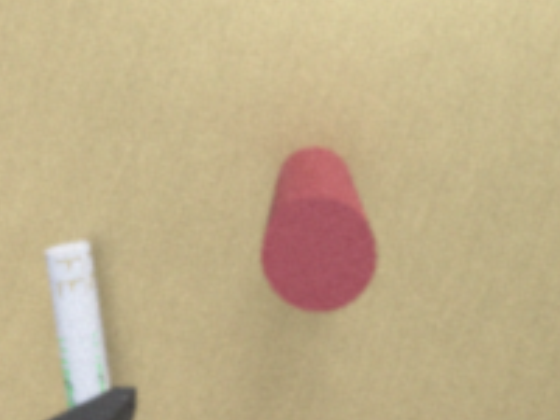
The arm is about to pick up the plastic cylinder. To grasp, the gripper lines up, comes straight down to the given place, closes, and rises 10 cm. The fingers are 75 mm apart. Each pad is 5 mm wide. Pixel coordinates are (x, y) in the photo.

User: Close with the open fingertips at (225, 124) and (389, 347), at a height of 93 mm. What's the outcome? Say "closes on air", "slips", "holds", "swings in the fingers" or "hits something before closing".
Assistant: holds
